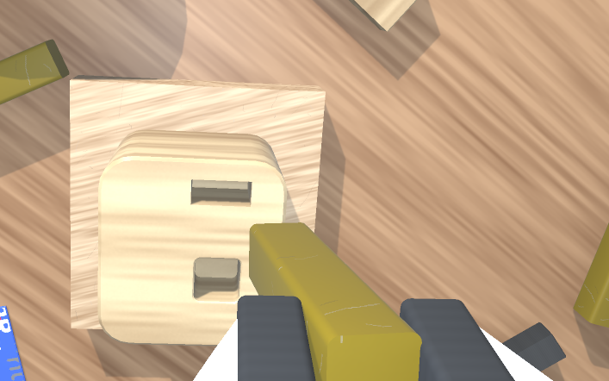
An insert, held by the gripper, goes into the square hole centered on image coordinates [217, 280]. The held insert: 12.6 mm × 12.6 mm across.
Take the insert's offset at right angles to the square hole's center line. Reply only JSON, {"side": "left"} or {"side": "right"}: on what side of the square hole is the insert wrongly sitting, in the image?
{"side": "right"}

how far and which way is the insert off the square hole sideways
16 mm right

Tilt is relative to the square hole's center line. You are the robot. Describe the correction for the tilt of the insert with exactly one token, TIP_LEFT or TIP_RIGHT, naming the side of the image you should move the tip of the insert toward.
TIP_RIGHT

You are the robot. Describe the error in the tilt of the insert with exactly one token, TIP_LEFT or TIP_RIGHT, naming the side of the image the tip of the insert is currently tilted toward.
TIP_LEFT

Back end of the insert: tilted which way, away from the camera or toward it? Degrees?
Toward the camera, 4°

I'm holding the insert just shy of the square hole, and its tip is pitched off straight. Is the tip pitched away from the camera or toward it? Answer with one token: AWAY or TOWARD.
AWAY

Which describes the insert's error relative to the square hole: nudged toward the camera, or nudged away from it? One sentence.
It's nudged toward the camera.

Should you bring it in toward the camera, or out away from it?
Out away from it

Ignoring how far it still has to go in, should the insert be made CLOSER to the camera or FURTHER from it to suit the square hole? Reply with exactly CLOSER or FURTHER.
FURTHER
